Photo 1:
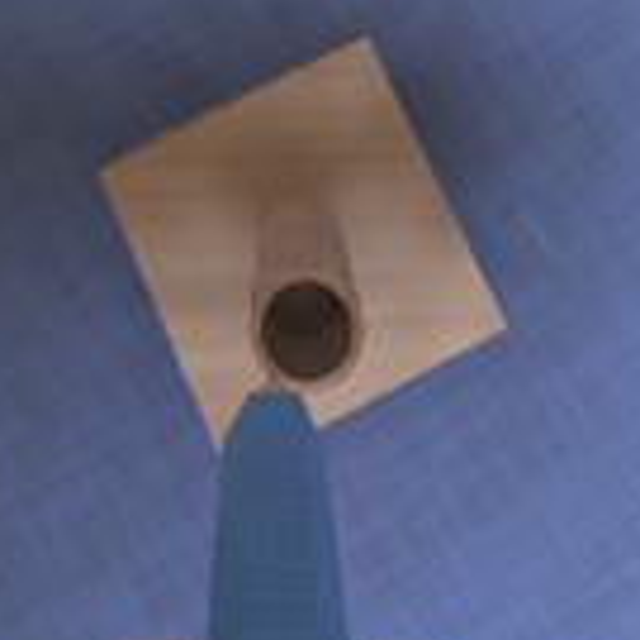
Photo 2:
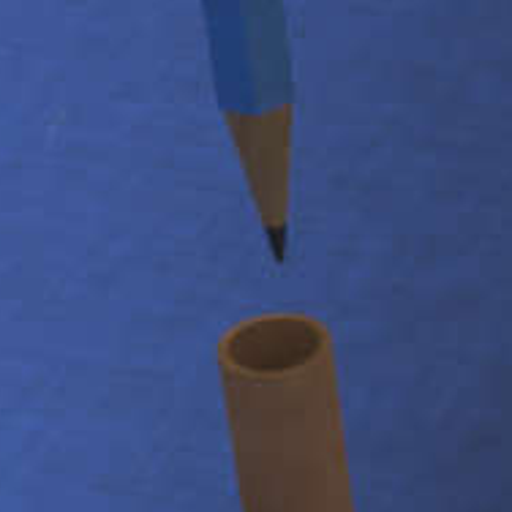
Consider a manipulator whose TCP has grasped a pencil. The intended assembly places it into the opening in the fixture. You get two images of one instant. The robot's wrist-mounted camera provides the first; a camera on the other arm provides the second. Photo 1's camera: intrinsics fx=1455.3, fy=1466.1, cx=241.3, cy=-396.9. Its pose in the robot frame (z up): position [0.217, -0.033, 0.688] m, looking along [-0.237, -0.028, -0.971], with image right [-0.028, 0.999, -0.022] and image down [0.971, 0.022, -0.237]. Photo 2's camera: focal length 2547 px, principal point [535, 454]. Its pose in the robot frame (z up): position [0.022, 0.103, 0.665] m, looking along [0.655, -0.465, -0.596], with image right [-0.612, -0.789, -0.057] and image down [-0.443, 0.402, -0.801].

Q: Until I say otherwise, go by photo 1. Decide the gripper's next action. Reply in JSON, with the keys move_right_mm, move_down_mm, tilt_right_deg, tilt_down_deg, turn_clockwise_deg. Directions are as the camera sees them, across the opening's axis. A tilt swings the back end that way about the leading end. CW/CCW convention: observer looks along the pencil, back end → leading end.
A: {"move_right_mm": 4.5, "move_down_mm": -3.3, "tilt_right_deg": 0, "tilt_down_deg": 0, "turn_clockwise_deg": 0}
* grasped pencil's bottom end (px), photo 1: [272, 378]
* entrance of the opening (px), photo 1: [307, 330]
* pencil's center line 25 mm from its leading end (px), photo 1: [273, 442]
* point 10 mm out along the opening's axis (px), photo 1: [308, 350]
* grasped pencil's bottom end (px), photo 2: [280, 261]
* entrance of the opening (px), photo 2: [274, 344]
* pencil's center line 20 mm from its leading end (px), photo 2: [260, 124]
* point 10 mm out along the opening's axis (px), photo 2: [264, 279]
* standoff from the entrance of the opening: 9 mm
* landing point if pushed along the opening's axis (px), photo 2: [288, 320]
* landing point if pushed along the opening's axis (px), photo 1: [272, 358]

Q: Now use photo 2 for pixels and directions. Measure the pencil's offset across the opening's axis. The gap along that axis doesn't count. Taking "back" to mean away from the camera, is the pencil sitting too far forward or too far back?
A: too far back

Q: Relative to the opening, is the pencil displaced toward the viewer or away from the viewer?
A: Away from the viewer
